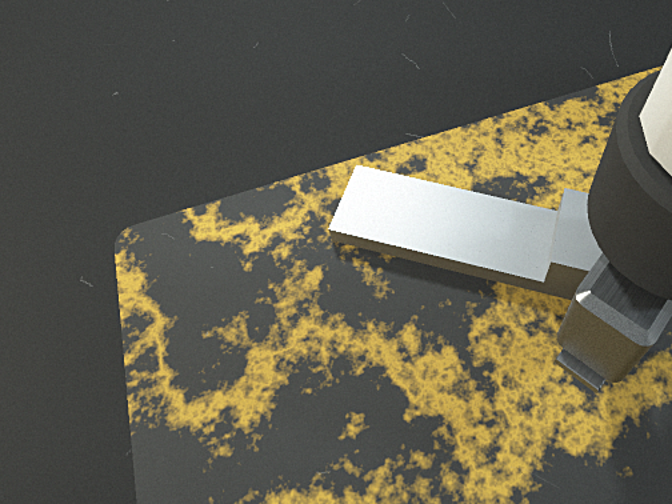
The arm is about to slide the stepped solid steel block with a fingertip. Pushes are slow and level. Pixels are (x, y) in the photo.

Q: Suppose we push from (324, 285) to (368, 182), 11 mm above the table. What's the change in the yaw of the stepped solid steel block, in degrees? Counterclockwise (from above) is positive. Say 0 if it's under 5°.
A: -25
